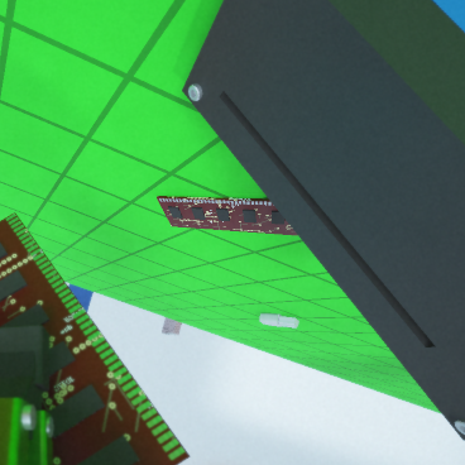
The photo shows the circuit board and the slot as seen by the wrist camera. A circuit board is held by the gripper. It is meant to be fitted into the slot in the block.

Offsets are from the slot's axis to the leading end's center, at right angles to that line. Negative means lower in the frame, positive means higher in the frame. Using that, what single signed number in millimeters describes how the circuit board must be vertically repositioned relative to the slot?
-12.6 mm
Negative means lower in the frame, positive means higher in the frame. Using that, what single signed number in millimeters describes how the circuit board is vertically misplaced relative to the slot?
+12.6 mm
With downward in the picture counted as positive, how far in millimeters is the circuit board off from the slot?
-12.6 mm
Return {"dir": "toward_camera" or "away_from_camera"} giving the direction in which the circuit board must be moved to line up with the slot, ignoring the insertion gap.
{"dir": "toward_camera"}
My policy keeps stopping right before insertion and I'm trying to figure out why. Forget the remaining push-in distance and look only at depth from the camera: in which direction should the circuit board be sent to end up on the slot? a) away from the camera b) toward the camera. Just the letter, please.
b
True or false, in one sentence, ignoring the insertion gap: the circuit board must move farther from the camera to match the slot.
False, it must not move farther from the camera.
